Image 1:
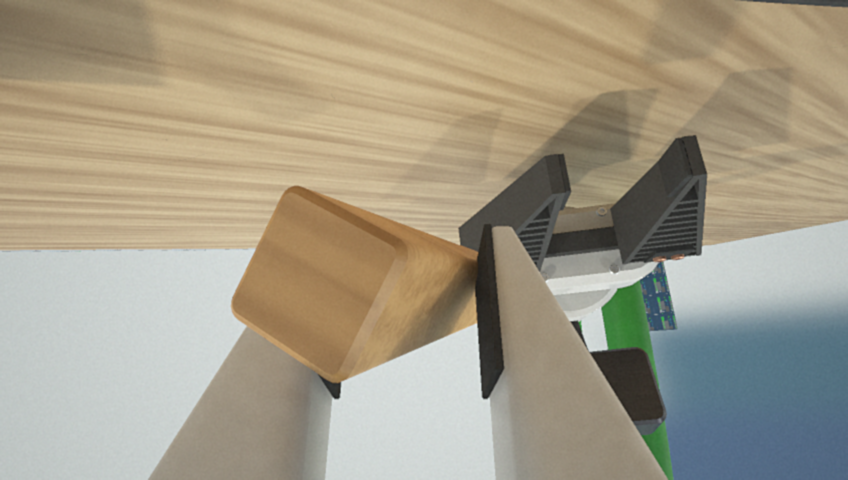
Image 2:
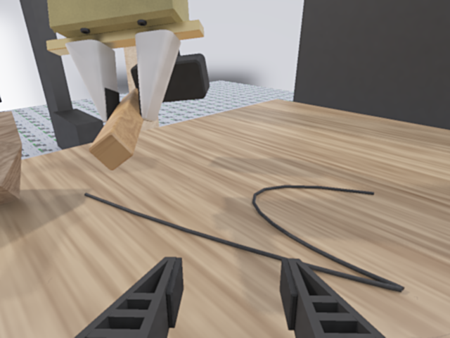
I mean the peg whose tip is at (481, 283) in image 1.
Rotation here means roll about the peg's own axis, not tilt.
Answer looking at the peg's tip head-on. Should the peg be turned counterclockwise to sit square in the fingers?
No
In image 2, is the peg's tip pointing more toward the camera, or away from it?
Toward
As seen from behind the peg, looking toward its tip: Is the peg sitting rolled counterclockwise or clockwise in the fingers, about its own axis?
Clockwise
